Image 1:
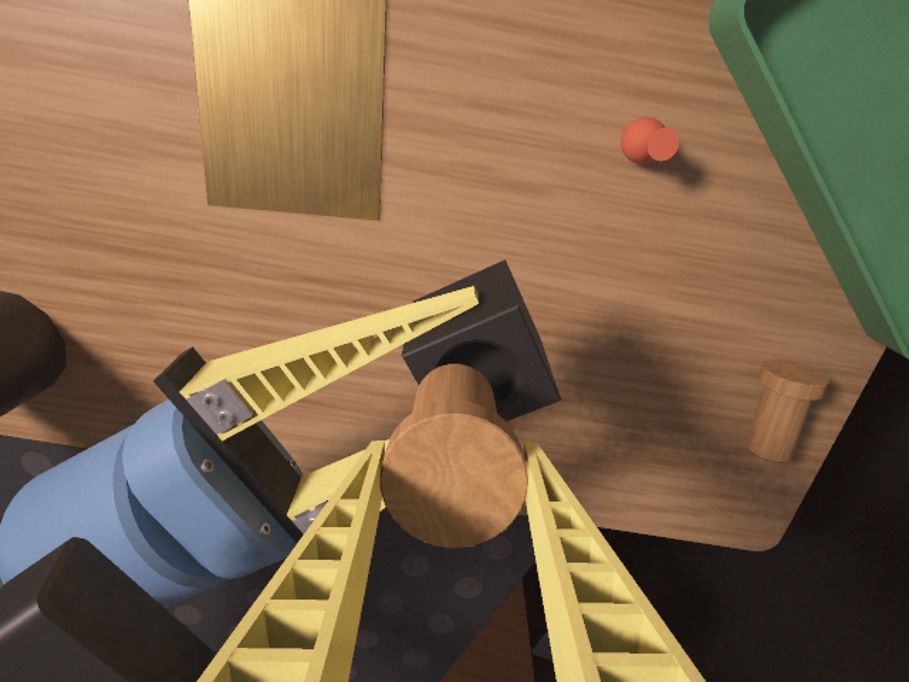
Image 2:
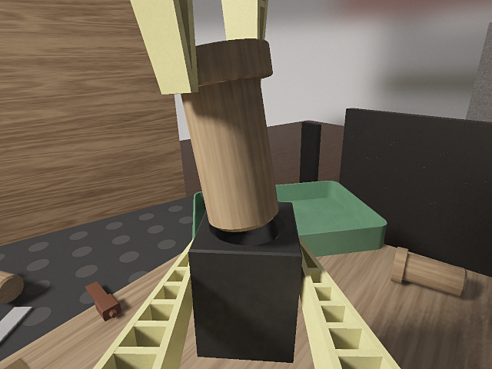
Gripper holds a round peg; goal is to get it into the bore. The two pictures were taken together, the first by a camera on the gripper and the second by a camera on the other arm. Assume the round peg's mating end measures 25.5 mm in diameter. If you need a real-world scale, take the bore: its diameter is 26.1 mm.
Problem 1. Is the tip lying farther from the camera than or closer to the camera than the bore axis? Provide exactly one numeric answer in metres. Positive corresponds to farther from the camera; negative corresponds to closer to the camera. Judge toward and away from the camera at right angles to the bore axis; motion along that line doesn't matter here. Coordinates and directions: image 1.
+0.003

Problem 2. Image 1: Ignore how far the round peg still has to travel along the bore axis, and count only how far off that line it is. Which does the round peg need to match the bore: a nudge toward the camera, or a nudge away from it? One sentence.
It needs a nudge toward the camera.

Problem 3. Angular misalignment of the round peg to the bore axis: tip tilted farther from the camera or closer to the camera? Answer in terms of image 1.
farther
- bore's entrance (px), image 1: [478, 380]
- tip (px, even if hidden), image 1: [454, 399]
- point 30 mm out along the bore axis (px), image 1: [481, 430]
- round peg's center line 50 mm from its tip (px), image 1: [453, 471]
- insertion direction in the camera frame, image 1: [0.01, -0.43, 0.90]
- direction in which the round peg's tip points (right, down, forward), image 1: [0.02, -0.25, 0.97]
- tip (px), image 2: [244, 218]
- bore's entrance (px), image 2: [246, 224]
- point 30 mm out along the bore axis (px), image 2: [246, 151]
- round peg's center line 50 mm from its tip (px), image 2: [217, 73]
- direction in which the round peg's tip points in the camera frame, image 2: [0.17, 0.94, 0.28]
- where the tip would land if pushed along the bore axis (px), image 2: [244, 235]
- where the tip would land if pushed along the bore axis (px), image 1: [454, 388]

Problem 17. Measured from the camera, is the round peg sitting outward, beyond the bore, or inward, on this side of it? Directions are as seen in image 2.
Inward

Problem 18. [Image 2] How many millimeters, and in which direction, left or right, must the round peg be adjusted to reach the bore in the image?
1 mm, right

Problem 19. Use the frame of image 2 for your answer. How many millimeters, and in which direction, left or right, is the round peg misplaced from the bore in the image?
1 mm, left
